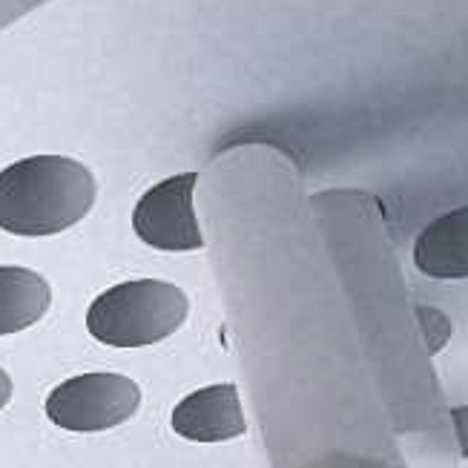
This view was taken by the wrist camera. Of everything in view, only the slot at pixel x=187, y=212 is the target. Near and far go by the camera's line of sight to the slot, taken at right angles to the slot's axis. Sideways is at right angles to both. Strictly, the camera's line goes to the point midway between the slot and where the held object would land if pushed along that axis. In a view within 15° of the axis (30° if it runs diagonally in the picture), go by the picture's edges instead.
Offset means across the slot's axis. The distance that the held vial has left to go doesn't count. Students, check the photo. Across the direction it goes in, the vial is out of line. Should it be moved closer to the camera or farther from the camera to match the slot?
Farther

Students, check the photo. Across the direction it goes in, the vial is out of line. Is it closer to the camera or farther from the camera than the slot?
Closer

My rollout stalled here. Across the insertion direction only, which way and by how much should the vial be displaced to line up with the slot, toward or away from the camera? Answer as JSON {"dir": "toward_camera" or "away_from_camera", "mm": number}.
{"dir": "away_from_camera", "mm": 4.6}

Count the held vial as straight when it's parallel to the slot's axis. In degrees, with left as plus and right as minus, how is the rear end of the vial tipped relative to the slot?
-1.9°

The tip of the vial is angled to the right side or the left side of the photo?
It is angled to the left side.

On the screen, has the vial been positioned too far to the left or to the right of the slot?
It has been positioned too far to the right.

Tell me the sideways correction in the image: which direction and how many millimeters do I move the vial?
Left, 4.6 mm

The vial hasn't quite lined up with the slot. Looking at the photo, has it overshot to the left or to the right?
It has overshot to the right.
